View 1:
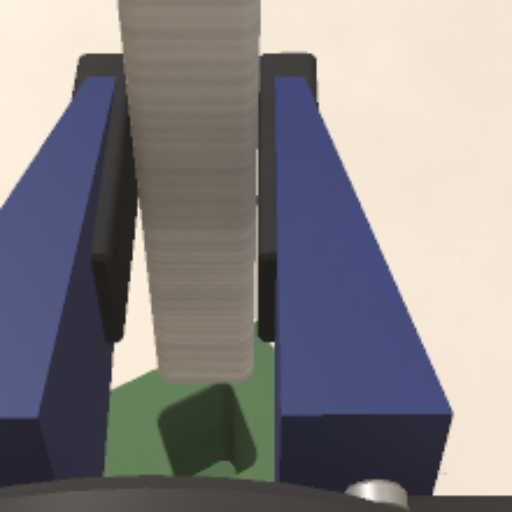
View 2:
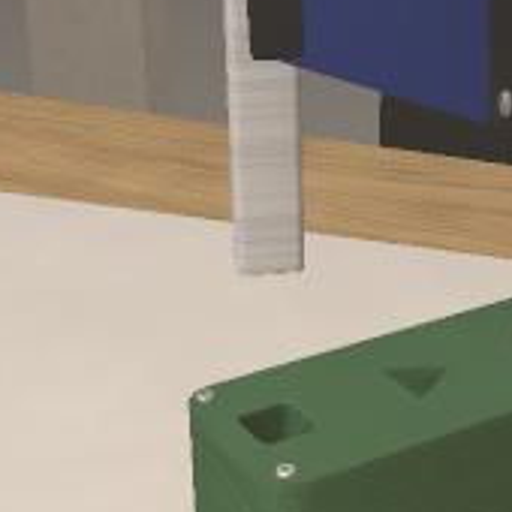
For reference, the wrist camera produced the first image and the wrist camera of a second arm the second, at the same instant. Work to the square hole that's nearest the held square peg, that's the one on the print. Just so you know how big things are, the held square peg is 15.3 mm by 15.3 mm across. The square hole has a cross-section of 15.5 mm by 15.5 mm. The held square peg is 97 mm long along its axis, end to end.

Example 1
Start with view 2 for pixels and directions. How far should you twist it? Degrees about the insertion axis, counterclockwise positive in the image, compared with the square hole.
+24
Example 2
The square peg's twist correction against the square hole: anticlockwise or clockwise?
The twist correction is anticlockwise.
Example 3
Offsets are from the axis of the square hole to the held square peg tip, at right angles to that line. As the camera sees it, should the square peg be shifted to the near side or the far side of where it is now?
the near side
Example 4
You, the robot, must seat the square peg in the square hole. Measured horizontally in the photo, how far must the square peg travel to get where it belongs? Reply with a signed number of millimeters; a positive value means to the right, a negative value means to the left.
+1.0 mm
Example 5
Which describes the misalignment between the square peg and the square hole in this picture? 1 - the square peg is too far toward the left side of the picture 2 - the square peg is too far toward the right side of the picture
1
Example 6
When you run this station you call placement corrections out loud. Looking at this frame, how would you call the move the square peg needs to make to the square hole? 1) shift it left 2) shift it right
2
